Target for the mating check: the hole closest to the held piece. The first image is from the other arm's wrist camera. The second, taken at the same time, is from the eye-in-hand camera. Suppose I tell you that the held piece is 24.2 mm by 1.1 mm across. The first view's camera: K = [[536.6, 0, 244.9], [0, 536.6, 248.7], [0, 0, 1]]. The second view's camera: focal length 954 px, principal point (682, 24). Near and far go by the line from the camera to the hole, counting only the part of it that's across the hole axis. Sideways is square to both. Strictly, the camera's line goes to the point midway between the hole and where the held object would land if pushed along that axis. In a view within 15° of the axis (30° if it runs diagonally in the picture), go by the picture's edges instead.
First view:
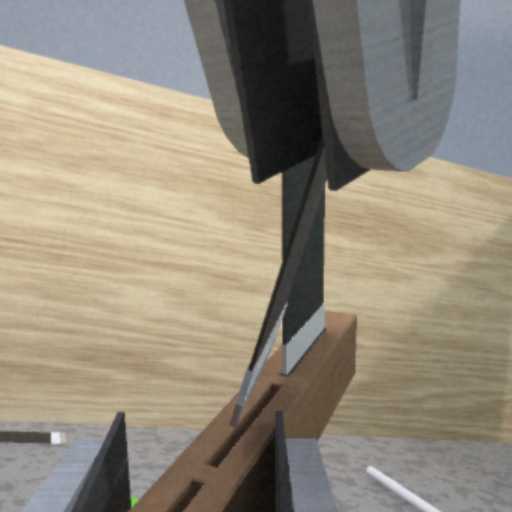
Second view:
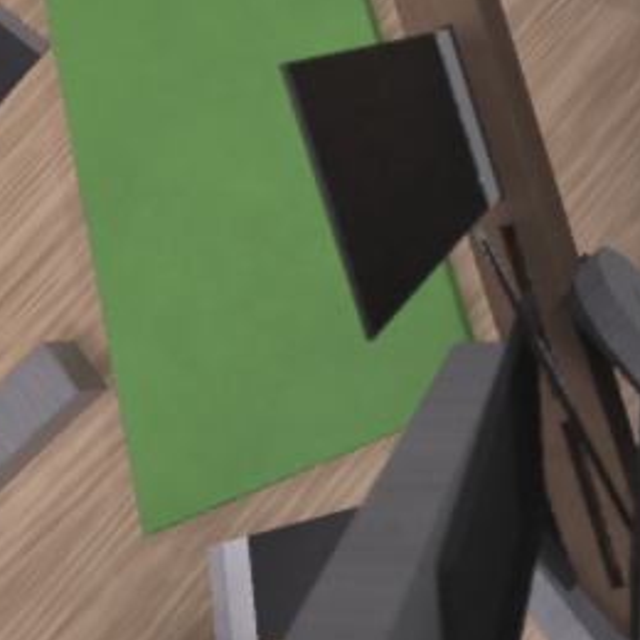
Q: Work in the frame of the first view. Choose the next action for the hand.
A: Tilt the held piece's back end 16° to the left and 8° further from the camera, pivoting on its tip. Twist it 10° clockwise, as seen from its back end. Move the held piece 1.1 mm to the left and 2.7 mm nearer to the camera. Then guide it straight in.
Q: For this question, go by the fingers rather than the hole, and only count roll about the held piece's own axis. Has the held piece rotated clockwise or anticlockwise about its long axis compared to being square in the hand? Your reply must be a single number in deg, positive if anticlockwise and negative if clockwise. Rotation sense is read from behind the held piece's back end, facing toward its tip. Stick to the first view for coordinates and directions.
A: 27
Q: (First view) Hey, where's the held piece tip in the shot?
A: (253, 381)
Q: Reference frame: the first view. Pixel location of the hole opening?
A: (247, 419)
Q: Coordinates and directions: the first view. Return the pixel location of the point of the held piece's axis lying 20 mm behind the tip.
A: (287, 276)
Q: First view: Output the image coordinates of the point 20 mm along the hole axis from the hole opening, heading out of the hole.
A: (244, 304)
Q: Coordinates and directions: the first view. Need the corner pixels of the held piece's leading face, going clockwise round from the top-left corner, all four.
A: (267, 346), (272, 348), (235, 427), (228, 424)
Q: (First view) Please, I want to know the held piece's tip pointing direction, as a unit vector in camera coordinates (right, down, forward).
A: [-0.25, 0.89, 0.38]
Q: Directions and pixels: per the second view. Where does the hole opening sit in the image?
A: (531, 312)
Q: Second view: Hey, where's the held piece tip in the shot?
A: (517, 305)
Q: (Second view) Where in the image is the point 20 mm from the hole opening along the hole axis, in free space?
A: (503, 371)
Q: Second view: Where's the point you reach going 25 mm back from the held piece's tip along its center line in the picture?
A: (546, 362)
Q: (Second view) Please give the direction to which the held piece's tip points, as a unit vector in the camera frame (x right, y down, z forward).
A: [-0.29, 0.03, 0.96]
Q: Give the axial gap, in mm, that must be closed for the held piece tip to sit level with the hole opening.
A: 5.2 mm
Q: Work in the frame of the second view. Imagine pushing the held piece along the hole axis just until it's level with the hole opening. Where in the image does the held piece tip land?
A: (524, 292)
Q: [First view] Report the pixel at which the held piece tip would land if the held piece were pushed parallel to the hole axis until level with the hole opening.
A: (254, 410)
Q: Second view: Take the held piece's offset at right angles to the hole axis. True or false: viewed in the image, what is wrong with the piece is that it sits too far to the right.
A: False
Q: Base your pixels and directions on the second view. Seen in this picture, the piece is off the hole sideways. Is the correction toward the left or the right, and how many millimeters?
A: Toward the right, 2.1 mm
